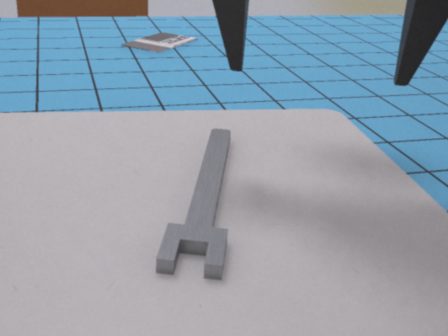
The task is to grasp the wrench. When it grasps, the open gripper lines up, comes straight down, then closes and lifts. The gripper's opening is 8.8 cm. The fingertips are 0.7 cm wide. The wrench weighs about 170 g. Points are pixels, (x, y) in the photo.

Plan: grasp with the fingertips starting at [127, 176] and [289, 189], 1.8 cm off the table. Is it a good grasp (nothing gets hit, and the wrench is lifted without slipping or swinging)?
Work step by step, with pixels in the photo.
Way in: clear.
Between the pads: nothing. They close 1.0 cm short of it.
Answer: No.
